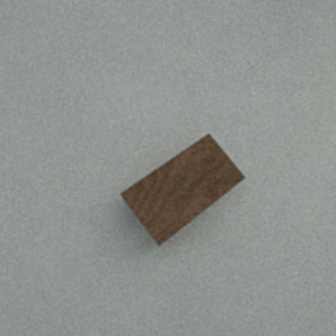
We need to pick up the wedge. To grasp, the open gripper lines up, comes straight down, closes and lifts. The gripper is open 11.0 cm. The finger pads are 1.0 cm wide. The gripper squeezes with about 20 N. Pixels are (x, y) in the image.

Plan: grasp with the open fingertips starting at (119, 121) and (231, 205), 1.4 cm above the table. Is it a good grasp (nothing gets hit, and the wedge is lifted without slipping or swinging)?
Yes
